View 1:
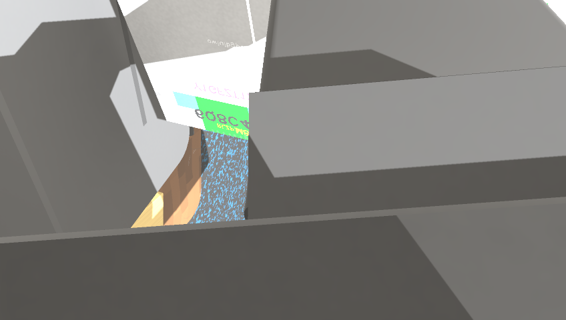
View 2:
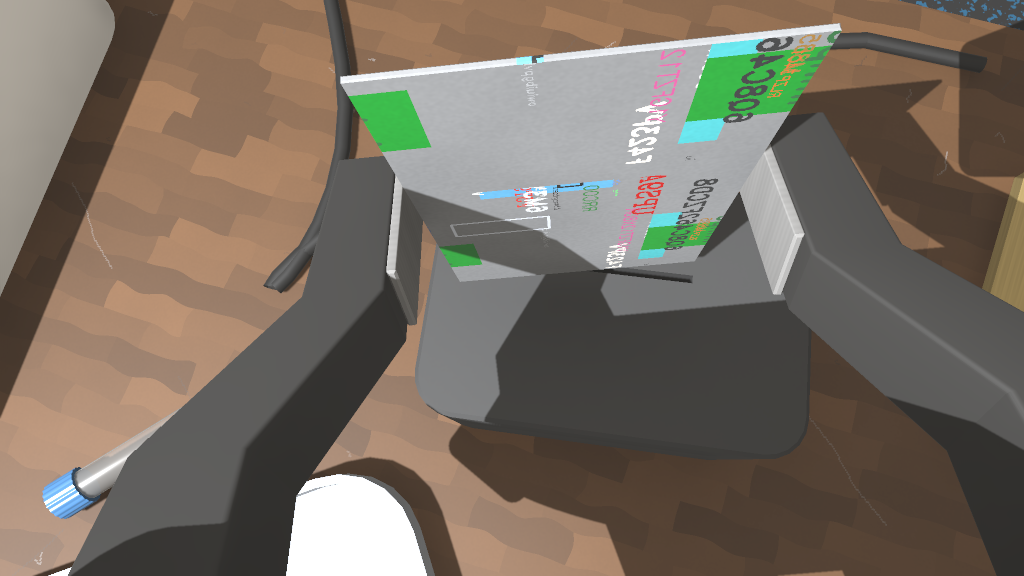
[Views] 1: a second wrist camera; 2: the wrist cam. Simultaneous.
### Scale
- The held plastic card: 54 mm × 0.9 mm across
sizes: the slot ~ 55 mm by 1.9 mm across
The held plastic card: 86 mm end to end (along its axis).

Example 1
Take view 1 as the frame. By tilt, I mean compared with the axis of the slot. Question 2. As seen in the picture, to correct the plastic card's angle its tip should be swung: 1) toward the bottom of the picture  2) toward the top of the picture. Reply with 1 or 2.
2
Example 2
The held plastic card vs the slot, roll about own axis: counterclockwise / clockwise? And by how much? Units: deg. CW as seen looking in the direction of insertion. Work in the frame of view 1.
12 deg counterclockwise
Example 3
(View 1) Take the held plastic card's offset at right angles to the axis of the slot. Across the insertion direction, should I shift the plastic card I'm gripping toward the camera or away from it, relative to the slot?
I should shift it away from the camera.
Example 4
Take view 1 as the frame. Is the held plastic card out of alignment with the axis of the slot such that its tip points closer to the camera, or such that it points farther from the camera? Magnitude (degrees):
2 deg farther
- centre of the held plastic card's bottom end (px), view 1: [136, 45]
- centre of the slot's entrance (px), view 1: [126, 37]
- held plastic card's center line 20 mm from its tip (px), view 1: [212, 60]
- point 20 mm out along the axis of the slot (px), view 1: [200, 54]
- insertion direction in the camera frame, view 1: [-0.94, -0.25, 0.23]
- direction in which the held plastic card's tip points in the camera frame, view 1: [-0.94, -0.23, 0.26]
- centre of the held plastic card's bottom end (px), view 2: [575, 270]
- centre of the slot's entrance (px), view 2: [575, 265]
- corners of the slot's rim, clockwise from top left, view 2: [464, 248], [690, 275], [690, 283], [463, 256]
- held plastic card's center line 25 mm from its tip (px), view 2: [577, 235]
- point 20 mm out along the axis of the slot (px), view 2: [580, 238]
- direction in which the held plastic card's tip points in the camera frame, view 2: [0.08, 0.25, 0.97]
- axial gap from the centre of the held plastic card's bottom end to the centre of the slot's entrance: 4.2 mm
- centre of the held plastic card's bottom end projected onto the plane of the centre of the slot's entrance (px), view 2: [575, 274]
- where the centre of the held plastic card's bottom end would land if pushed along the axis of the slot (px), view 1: [121, 42]
